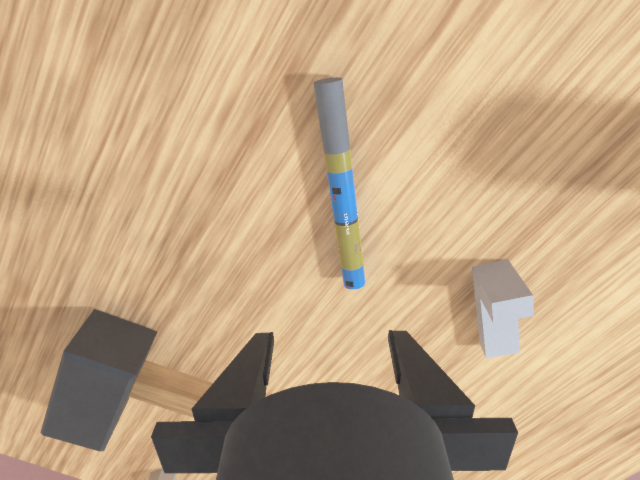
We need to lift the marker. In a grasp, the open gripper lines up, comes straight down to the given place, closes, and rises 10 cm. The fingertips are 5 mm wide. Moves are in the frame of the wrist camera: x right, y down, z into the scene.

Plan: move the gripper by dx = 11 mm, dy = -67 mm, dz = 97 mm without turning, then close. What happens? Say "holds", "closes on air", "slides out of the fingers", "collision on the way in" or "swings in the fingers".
holds
